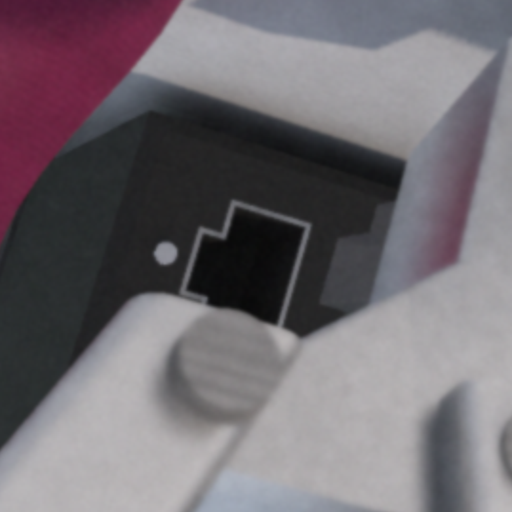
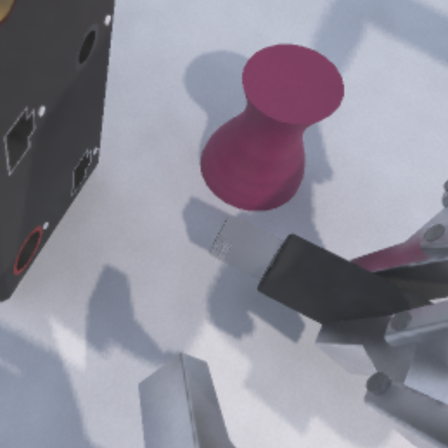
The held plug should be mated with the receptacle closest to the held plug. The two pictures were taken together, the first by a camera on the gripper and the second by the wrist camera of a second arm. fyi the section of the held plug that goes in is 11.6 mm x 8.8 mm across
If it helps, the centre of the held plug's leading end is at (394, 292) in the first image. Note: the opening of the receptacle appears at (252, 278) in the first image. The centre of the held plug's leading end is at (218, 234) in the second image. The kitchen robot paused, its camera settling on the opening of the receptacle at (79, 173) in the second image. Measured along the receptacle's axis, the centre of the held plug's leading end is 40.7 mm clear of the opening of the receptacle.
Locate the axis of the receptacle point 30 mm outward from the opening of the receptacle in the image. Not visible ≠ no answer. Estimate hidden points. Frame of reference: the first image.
(358, 261)

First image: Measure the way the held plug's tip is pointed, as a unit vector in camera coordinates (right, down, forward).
[-0.49, 0.17, 0.86]

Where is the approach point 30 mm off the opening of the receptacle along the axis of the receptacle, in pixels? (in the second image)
(178, 221)

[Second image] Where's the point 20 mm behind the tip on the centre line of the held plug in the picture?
(291, 271)

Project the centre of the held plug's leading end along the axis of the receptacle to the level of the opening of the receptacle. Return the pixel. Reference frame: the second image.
(80, 167)

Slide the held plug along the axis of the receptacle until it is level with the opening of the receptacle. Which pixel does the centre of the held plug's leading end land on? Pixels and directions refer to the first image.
(242, 309)

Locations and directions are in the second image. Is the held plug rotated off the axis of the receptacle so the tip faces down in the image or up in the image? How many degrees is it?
up, 1 degree

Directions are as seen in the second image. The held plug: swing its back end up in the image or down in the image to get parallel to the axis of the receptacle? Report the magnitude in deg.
up, 1 degree

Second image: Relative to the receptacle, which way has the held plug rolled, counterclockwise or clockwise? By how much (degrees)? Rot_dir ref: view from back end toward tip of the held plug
clockwise, 1 degree

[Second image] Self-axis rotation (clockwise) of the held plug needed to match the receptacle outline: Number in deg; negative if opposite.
-1

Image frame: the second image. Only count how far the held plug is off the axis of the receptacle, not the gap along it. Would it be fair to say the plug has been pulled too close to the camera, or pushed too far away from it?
pulled

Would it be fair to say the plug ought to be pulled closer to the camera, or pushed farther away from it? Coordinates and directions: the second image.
pushed

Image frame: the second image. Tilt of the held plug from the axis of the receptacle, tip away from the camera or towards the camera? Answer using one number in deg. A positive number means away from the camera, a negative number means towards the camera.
0

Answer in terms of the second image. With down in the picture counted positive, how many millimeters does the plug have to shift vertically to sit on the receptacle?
1.6 mm

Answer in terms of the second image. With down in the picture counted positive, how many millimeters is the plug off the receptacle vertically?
-1.6 mm
